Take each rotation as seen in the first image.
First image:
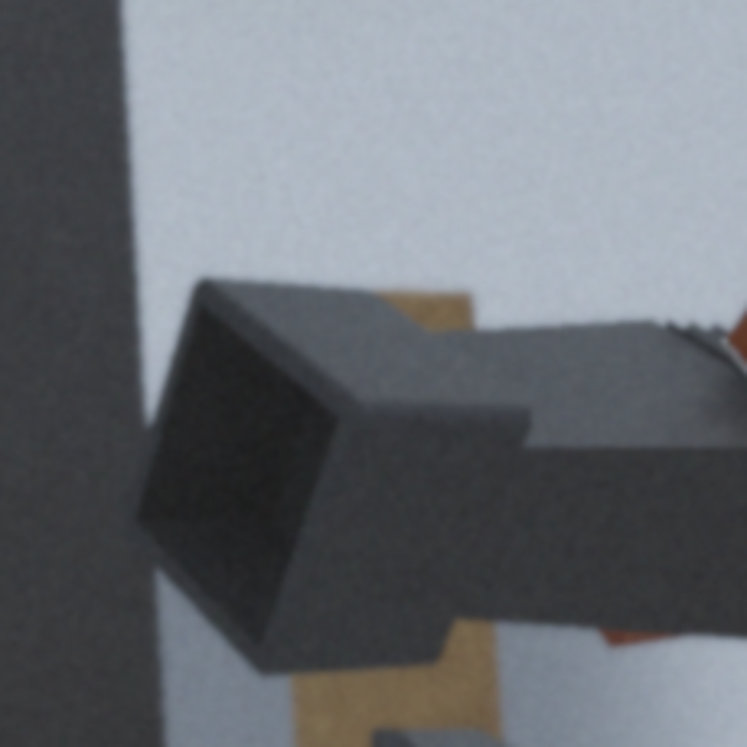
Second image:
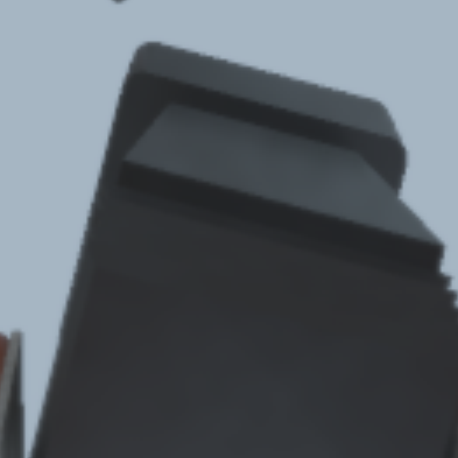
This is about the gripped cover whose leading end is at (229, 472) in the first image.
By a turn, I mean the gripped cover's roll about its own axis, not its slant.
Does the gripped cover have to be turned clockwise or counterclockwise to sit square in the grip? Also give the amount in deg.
clockwise, 16°
